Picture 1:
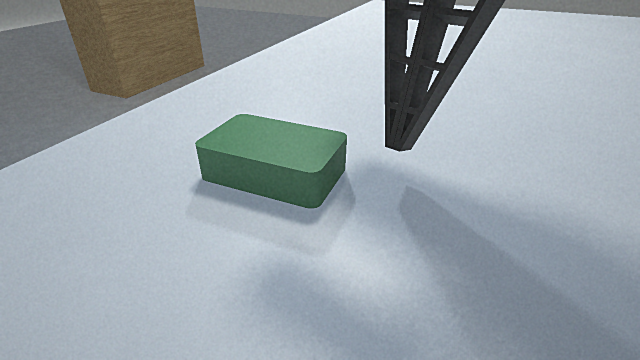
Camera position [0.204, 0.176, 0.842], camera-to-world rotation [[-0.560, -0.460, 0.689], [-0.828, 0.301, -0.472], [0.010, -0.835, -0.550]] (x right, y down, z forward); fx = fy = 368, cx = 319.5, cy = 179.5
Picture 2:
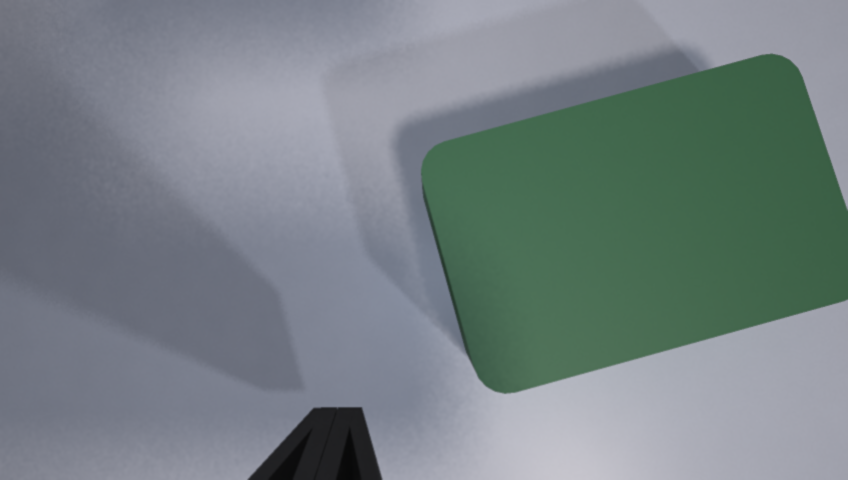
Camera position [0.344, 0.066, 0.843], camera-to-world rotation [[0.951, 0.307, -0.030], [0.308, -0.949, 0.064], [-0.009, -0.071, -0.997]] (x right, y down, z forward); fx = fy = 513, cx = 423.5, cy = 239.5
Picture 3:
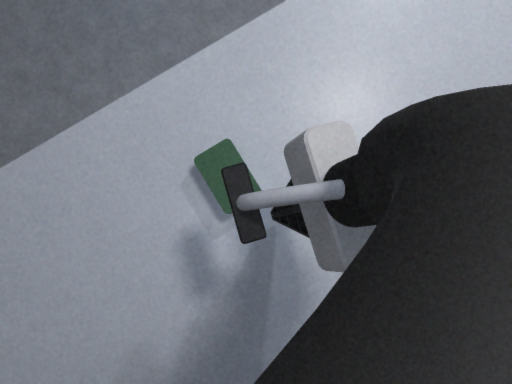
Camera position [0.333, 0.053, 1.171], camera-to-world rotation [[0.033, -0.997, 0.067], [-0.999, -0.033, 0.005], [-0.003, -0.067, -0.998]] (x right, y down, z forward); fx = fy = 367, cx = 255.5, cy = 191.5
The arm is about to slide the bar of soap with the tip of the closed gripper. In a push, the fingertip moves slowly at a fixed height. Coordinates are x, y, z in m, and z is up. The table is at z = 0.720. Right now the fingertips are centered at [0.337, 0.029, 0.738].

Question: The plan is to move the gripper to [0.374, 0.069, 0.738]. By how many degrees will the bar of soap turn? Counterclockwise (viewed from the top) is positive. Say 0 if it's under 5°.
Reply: 6
